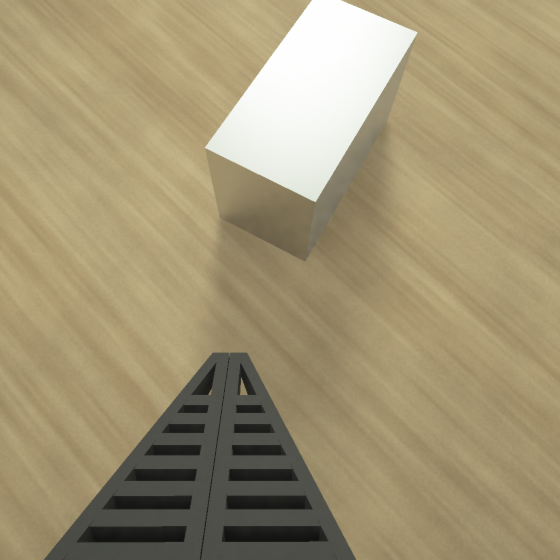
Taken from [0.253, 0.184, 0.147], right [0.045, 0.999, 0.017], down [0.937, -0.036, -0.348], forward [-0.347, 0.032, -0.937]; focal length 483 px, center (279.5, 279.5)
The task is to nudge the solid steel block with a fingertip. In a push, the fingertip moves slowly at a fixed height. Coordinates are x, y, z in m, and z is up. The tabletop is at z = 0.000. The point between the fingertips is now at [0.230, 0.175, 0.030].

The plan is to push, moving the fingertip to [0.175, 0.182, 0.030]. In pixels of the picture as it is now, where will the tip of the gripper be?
[254, 165]

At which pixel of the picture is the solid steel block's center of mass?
[311, 131]

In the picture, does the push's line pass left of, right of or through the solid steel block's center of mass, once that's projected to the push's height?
Left of it

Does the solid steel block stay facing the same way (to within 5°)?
No

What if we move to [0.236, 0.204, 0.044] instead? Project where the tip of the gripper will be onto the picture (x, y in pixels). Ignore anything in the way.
[363, 368]

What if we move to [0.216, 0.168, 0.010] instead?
[211, 327]

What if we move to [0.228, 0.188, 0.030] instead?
[283, 347]

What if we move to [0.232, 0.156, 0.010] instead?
[170, 382]

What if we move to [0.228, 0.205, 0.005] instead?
[339, 366]
